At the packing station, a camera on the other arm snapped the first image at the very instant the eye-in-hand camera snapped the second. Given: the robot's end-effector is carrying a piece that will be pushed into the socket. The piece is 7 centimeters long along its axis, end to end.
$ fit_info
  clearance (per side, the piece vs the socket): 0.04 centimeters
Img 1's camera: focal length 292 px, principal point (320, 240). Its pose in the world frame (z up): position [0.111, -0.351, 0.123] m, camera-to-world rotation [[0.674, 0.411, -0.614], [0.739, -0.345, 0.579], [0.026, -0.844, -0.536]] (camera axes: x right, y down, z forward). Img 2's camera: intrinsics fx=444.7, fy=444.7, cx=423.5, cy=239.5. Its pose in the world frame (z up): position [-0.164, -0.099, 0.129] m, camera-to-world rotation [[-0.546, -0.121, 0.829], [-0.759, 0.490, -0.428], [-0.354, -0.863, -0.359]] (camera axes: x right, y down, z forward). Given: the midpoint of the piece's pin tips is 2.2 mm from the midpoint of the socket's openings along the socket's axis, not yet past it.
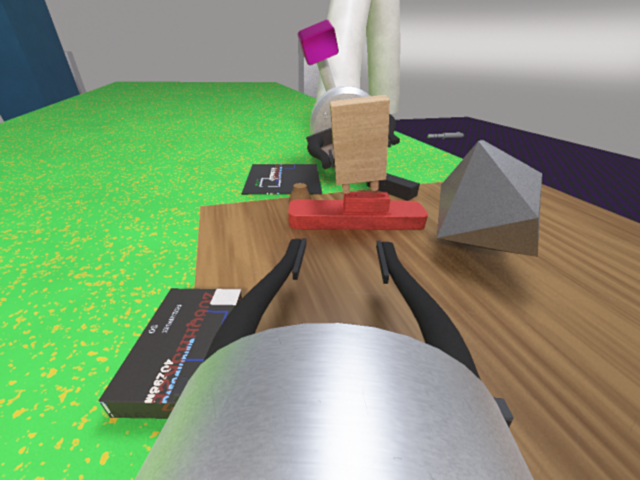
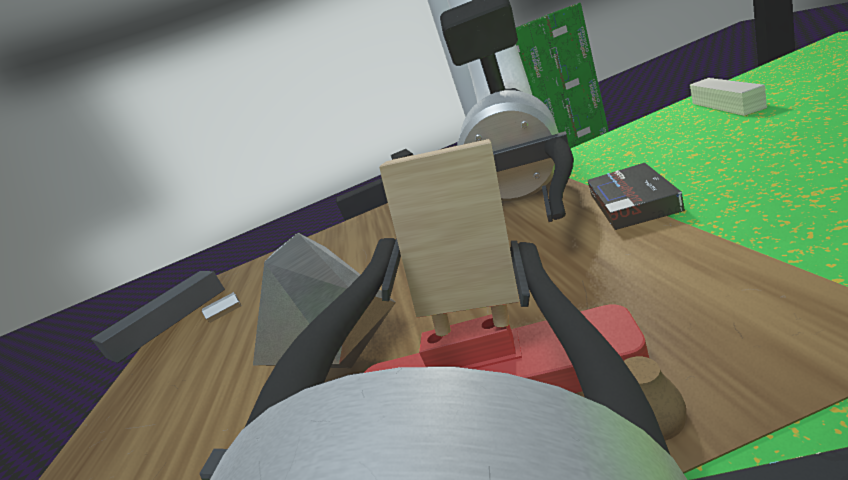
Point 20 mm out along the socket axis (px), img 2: (445, 290)
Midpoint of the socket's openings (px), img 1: (366, 195)
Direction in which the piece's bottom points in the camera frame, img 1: [0.10, 0.76, 0.64]
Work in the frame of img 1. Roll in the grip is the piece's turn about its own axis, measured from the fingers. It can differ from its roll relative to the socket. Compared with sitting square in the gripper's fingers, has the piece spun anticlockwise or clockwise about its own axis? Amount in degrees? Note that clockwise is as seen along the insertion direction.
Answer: Clockwise, 2°
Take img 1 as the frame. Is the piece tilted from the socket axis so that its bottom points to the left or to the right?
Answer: Right
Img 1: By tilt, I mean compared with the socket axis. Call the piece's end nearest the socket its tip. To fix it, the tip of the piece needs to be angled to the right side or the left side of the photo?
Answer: It needs to be angled to the left side.
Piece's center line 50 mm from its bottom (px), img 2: (447, 207)
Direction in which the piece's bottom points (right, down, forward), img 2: [0.22, 0.94, 0.27]
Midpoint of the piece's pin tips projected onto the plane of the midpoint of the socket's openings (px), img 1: (360, 193)
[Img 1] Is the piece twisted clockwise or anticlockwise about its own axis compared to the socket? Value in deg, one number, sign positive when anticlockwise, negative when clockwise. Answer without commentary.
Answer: 0
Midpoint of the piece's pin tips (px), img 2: (472, 328)
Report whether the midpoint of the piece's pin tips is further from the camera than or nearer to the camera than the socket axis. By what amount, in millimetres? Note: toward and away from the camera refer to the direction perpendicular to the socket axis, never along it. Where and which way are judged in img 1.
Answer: Further, 3 mm
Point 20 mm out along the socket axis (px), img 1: (369, 171)
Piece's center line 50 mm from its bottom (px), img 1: (359, 130)
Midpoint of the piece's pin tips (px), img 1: (360, 190)
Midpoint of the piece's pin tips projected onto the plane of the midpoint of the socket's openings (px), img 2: (474, 333)
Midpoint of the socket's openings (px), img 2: (461, 330)
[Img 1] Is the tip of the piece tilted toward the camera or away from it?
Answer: away
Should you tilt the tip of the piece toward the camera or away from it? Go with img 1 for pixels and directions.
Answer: toward
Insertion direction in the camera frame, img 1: [-0.03, 0.84, 0.54]
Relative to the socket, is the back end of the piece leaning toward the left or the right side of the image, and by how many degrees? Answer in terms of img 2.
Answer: Toward the right side, 9 degrees
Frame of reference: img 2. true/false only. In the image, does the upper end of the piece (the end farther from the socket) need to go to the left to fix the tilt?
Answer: true
